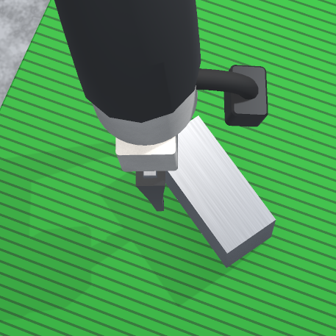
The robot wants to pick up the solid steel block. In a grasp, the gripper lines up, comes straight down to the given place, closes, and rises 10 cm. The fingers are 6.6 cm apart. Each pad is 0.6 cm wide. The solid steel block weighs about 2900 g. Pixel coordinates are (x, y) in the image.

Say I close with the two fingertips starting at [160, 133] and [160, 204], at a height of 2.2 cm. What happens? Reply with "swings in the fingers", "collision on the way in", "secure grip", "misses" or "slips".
slips
